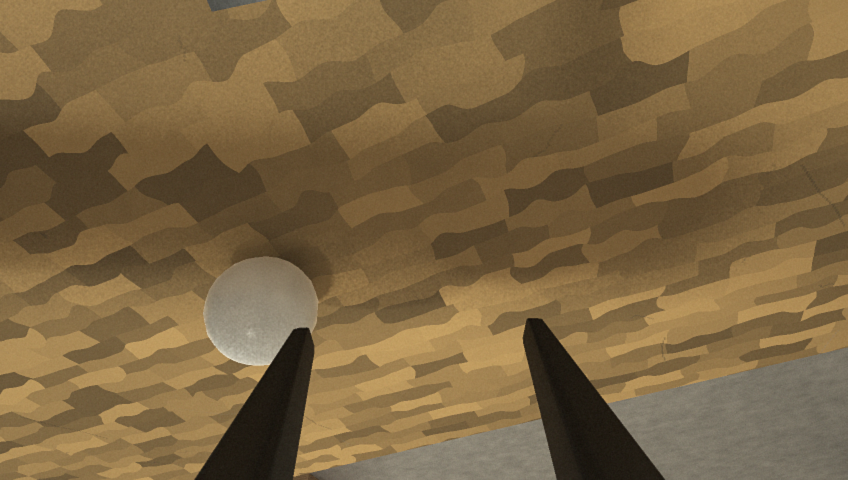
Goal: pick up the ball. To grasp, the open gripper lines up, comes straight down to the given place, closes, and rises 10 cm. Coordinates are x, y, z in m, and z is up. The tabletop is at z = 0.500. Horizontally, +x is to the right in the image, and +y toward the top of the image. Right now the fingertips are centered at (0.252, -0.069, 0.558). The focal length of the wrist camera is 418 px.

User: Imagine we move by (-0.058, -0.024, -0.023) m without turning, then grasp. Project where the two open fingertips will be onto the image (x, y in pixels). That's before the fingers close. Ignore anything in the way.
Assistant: (164, 332) and (331, 325)

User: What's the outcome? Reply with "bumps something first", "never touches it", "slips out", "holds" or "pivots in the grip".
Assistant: slips out
